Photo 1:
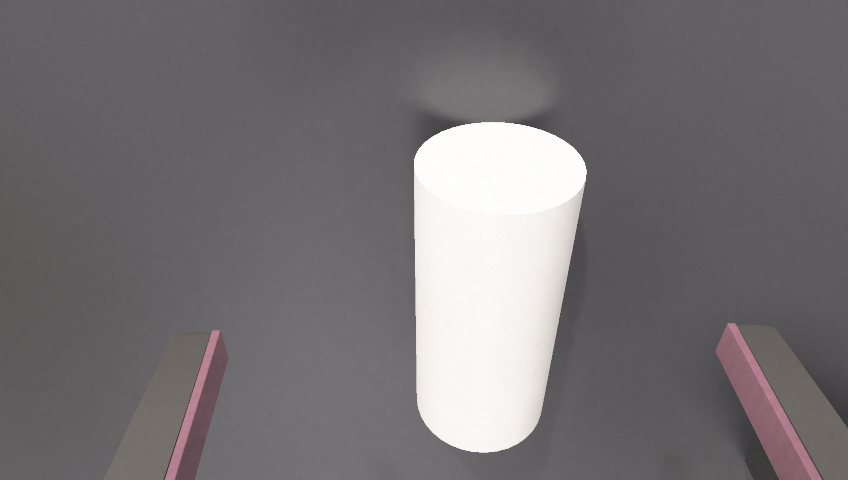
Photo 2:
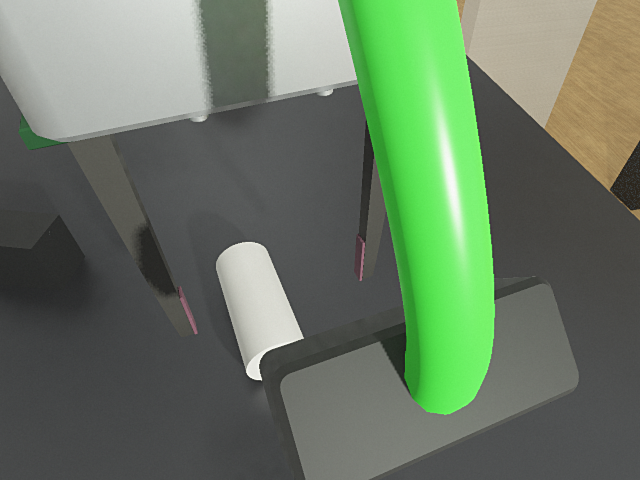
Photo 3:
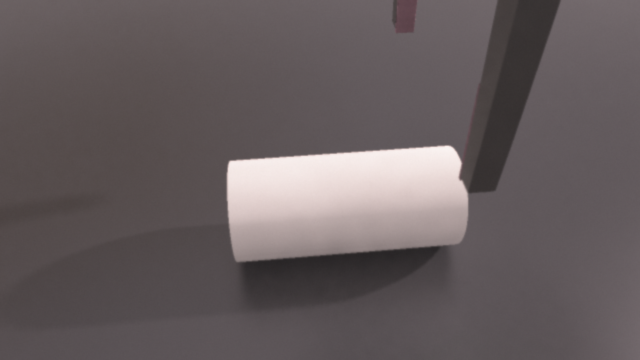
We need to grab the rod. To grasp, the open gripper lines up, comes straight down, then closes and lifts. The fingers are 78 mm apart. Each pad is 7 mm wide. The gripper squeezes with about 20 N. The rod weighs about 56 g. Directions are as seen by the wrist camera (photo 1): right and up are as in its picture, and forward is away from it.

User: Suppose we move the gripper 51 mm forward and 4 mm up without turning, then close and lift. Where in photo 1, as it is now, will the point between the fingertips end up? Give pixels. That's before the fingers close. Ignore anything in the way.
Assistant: [457, 289]

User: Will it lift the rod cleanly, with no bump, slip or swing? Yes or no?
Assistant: Yes
